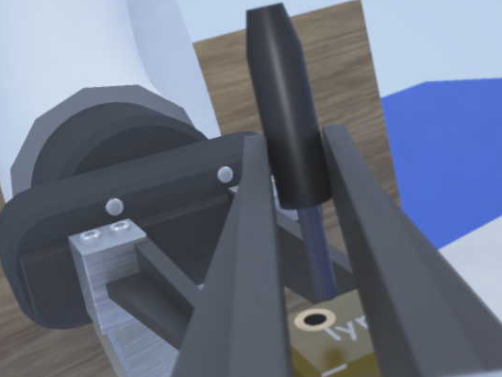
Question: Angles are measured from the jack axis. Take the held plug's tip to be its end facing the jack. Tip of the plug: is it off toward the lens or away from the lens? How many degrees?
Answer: Toward the lens, 6.9°

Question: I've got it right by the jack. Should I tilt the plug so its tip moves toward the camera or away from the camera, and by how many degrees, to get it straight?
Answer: Tip away from the camera, 6.9°

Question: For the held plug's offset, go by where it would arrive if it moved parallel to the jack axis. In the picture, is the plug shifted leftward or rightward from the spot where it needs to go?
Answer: It's shifted rightward.

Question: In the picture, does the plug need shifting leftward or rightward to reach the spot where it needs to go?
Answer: It needs shifting leftward.

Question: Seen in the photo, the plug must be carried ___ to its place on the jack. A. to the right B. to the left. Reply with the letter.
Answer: B

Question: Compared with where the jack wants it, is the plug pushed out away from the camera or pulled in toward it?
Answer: Pulled in

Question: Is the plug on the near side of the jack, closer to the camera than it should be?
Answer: Yes

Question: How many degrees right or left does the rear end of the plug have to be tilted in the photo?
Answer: 4.9° right.

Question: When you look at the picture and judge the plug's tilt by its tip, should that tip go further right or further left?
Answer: The tip should go further left.

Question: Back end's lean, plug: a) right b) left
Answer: b
